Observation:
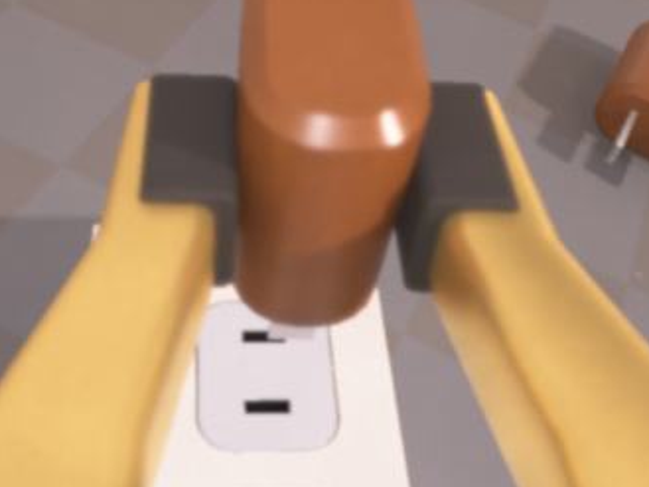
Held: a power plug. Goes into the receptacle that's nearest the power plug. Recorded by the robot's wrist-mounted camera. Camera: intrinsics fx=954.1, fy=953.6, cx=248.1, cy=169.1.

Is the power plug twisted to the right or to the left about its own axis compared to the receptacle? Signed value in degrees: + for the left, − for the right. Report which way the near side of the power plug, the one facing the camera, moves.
+2
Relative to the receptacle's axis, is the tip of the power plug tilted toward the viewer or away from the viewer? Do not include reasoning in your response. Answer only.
away
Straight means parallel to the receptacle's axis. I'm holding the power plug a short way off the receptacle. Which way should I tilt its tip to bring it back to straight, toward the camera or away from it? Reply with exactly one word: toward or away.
toward
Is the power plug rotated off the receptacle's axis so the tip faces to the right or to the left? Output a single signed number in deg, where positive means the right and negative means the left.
-1
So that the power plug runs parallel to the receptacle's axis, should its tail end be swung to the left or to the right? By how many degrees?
left, 1 degree
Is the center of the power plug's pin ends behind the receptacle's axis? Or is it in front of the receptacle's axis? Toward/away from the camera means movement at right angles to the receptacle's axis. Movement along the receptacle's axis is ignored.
behind
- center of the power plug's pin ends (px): (288, 297)
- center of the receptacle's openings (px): (265, 370)
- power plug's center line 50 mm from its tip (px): (332, 44)
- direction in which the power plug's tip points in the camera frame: [-0.06, 0.63, 0.77]
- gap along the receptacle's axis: 19.3 mm
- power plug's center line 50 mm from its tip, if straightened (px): (327, 21)
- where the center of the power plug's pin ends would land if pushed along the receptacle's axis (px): (278, 368)
